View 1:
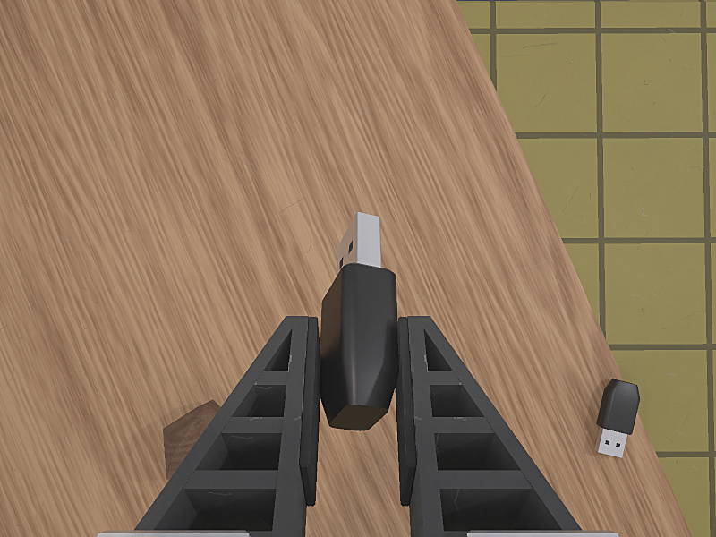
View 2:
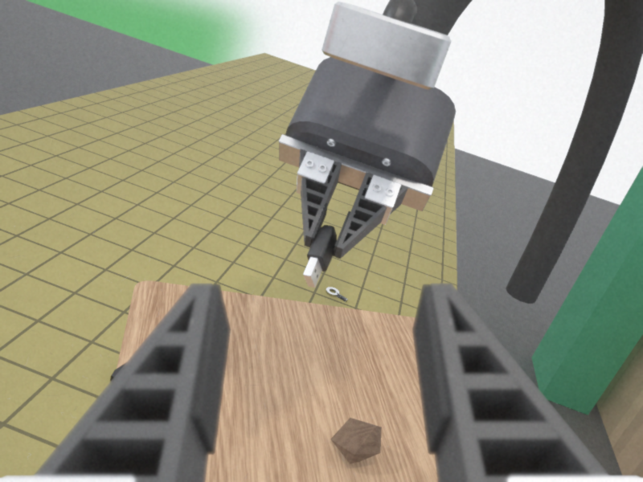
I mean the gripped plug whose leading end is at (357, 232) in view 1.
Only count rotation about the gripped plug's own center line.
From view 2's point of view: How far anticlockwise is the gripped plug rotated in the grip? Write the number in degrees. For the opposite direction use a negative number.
19

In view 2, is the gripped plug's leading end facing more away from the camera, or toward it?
Toward
